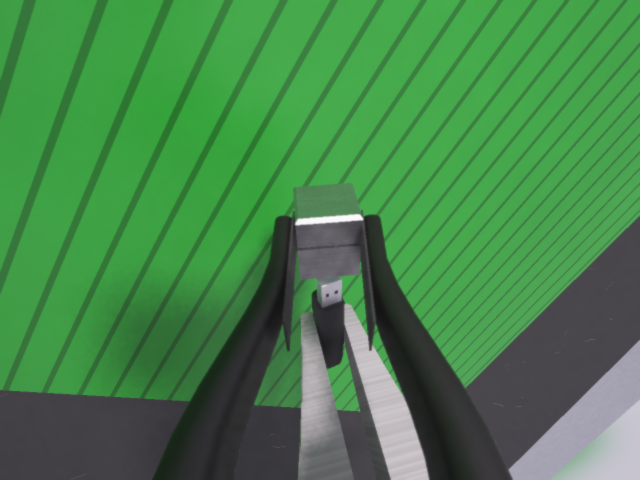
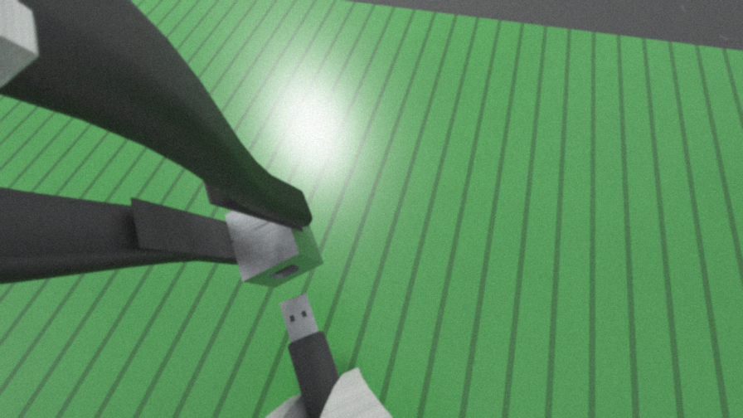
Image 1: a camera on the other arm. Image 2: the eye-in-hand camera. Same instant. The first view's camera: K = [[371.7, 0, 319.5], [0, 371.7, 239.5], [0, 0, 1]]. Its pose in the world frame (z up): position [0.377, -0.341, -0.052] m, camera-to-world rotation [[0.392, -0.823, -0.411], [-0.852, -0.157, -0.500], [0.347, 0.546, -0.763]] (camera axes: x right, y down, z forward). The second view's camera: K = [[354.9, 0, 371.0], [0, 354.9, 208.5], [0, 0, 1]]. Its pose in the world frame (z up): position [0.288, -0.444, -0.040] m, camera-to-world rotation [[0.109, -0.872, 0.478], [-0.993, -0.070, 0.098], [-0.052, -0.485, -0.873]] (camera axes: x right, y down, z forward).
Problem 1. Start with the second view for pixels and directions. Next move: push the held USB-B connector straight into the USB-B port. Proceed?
Not yet. Twist the held USB-B connector 19 deg counterclockwise, as seen from its rear end. Then push it straight in.
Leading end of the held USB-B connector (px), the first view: (327, 276)
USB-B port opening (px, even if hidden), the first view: (327, 257)
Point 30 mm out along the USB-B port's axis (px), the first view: (328, 311)
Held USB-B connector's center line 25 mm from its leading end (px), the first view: (328, 318)
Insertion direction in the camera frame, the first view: [-0.03, -0.75, -0.66]
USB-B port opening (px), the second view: (285, 272)
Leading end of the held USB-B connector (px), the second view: (294, 300)
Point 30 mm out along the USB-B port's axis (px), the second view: (316, 368)
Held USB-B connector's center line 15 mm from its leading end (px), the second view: (309, 349)
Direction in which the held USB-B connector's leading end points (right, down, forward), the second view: [-0.38, -0.84, 0.39]
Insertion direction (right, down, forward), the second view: [-0.38, -0.84, 0.39]
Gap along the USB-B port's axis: 9.4 mm
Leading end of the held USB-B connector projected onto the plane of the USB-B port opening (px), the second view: (285, 272)
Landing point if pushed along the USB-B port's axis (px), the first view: (326, 257)
